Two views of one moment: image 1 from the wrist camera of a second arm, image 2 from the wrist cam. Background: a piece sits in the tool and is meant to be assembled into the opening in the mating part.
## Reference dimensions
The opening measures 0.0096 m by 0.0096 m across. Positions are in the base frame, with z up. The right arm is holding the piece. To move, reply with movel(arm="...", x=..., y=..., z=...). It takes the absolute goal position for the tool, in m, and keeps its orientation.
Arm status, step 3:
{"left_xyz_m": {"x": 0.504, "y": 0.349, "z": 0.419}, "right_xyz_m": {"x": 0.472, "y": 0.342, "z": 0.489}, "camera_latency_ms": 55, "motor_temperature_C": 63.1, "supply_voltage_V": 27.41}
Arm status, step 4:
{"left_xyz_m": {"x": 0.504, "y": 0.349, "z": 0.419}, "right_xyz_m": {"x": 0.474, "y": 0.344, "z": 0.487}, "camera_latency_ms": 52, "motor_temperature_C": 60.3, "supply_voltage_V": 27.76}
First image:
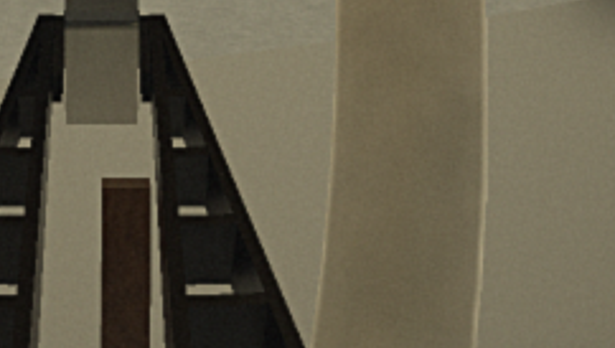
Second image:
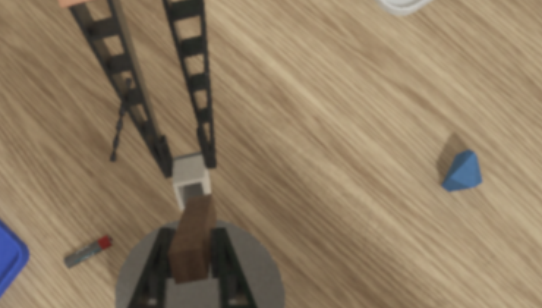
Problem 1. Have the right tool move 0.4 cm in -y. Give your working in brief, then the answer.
Now at {"x": 0.474, "y": 0.344, "z": 0.487}
Move by {"x": 0.000, "y": -0.004, "z": 0.000}
x: 0.474 + 0.000 = 0.474
y: 0.344 - 0.004 = 0.340
z: 0.487 + 0.000 = 0.487
=> movel(arm="right", x=0.474, y=0.340, z=0.487)

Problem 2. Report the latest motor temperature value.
60.3 C
